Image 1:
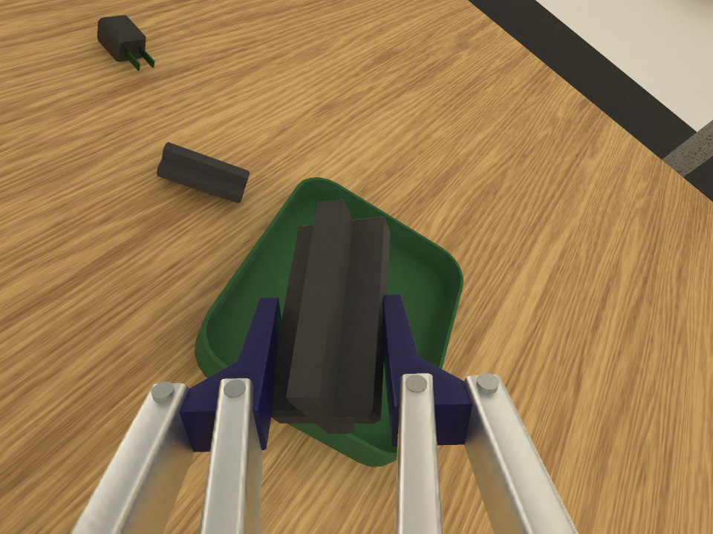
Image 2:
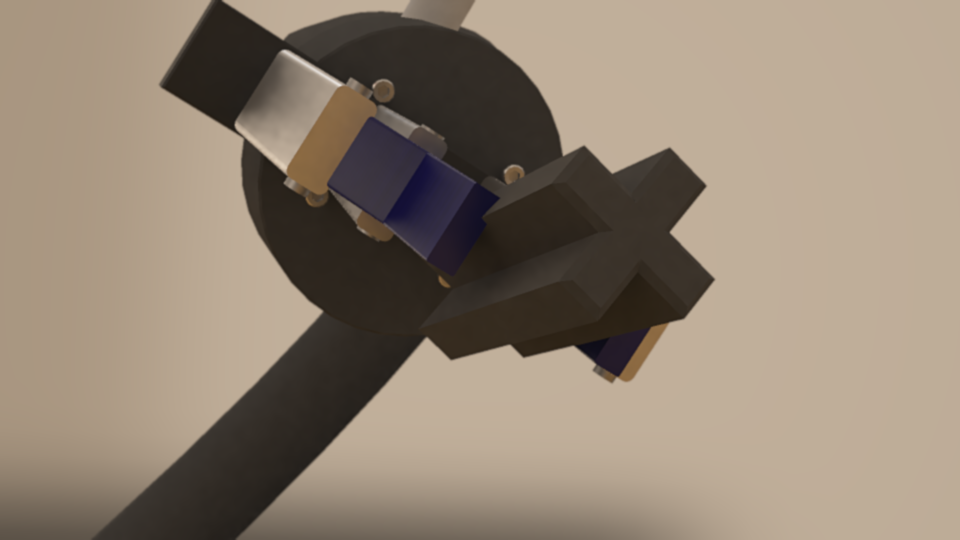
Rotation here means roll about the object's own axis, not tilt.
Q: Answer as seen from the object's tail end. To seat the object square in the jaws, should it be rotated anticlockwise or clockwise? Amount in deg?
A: clockwise, 16 deg
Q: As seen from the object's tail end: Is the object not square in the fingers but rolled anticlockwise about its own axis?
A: yes
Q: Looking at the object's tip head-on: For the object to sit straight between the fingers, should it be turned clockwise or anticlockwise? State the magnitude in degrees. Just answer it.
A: anticlockwise, 16 deg
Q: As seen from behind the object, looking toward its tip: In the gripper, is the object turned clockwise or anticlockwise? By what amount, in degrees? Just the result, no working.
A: anticlockwise, 16 deg
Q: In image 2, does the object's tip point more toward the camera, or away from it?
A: toward
